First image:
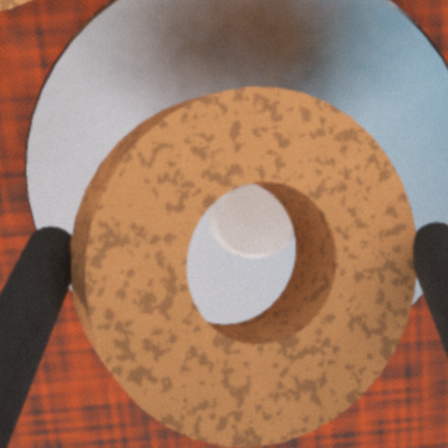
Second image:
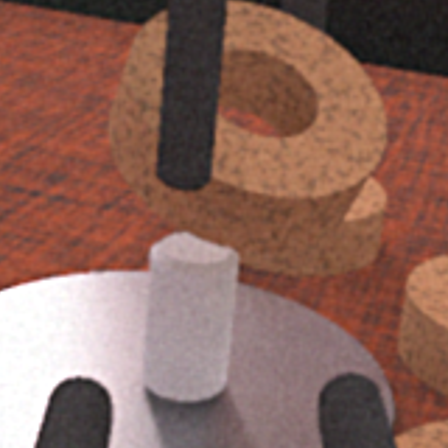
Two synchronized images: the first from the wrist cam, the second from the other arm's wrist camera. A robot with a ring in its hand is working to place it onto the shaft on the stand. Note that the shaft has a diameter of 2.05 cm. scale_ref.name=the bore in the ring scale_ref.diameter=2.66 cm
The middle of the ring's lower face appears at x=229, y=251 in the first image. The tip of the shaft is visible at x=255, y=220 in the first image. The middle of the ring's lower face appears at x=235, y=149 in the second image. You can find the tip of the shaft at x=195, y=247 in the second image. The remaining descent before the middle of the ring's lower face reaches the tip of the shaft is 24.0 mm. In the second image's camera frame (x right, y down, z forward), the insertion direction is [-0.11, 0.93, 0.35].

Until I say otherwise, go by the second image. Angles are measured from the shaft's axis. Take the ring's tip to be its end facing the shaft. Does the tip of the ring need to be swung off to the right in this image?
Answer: Yes.
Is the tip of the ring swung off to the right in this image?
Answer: No.
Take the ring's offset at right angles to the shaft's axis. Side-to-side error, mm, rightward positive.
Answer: 7.0 mm
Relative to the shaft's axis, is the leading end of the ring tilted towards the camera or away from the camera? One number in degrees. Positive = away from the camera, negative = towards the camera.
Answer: 26
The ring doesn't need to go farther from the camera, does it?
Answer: No, it doesn't.
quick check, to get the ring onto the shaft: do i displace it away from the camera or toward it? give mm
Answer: toward the camera, 2.7 mm
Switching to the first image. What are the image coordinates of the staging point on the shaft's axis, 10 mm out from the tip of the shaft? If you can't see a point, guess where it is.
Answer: x=255, y=242
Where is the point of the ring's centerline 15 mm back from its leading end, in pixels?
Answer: x=256, y=259
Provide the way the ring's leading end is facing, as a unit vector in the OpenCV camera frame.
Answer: [-0.38, 0.10, 0.92]
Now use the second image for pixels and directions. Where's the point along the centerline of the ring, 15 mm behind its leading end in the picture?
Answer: x=255, y=104
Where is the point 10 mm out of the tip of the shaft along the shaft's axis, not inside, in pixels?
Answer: x=199, y=207
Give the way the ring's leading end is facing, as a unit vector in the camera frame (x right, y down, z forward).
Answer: [-0.32, 0.65, 0.69]
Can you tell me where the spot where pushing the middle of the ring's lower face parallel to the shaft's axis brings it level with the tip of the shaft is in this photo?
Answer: x=225, y=245
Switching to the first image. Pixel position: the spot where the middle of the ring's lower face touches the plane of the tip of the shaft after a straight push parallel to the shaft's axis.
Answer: x=232, y=196
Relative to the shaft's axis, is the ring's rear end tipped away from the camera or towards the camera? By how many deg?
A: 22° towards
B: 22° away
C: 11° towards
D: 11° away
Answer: A
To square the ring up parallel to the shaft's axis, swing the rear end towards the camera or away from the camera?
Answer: Away
